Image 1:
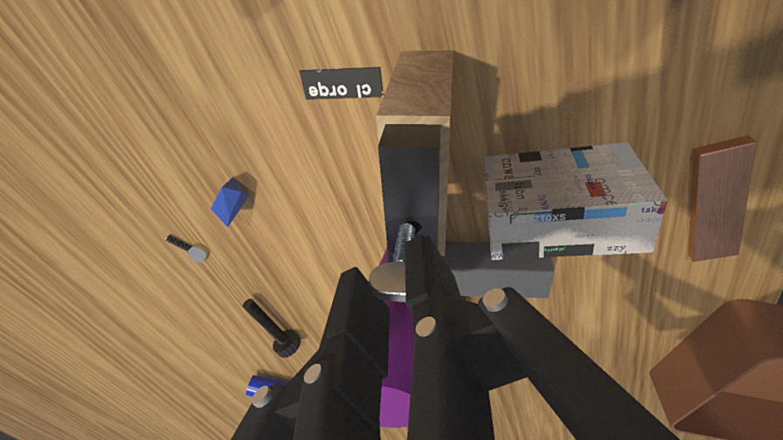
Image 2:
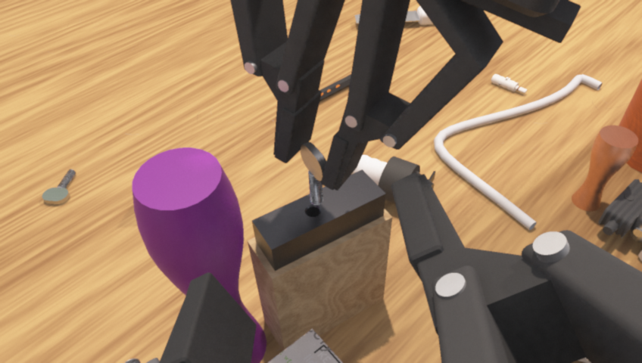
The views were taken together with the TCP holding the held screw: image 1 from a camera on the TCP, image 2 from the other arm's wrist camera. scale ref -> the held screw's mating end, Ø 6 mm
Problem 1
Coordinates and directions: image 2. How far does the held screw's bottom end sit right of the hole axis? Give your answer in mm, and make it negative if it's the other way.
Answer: 1.8

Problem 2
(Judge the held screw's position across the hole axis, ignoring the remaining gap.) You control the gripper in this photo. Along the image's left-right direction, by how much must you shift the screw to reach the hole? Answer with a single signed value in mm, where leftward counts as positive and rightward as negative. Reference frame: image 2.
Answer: +1.8 mm

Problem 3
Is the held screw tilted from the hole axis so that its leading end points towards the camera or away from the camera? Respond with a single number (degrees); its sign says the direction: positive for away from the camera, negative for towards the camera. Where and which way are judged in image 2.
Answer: 0.0

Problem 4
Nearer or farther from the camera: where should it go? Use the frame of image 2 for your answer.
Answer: nearer
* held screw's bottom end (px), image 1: [407, 229]
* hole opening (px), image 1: [412, 228]
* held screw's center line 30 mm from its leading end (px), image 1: [396, 294]
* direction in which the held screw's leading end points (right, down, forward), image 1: [0.12, -0.63, 0.77]
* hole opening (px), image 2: [313, 210]
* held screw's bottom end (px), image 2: [316, 200]
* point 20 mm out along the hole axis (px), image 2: [311, 180]
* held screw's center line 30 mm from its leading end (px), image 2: [314, 151]
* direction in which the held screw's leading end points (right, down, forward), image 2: [0.03, 0.70, 0.71]
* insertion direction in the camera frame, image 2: [0.03, 0.70, 0.72]
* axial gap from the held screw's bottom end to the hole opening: 3.9 mm
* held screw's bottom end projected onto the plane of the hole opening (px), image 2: [316, 206]
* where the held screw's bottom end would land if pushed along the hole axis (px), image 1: [408, 222]
